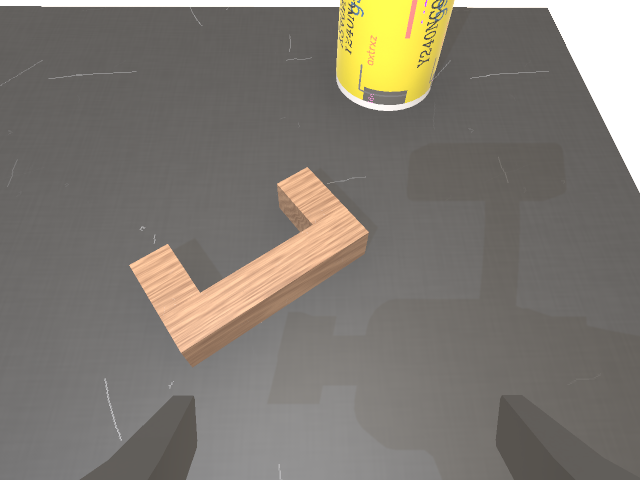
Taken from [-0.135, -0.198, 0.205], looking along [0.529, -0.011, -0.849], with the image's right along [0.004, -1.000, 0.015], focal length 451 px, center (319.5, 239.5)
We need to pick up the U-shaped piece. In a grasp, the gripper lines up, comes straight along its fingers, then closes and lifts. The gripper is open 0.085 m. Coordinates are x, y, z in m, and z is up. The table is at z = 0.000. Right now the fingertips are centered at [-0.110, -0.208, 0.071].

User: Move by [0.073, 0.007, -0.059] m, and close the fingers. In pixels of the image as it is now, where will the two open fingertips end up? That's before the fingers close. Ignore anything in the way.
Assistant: [231, 281] and [409, 281]

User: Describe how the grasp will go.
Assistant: A finger hits the U-shaped piece on the way in.

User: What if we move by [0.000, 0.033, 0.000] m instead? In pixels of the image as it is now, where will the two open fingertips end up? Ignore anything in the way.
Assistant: [76, 419] and [380, 418]
